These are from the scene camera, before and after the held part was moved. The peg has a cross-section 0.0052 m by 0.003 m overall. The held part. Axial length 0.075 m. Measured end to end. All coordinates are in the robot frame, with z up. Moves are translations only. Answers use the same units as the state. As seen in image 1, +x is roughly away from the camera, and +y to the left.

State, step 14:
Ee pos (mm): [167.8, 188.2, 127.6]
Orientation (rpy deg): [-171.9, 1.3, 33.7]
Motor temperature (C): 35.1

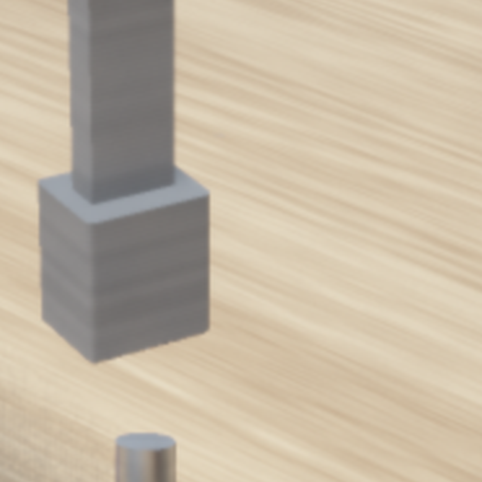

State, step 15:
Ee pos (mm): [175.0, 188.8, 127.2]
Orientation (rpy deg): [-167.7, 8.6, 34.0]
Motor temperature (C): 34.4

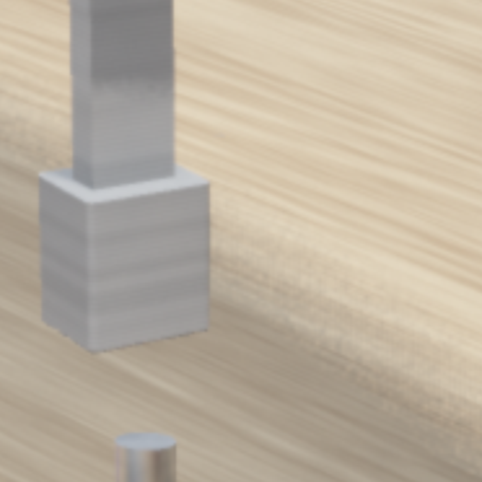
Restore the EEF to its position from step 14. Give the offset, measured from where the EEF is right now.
[-7.2, -0.6, 0.4]
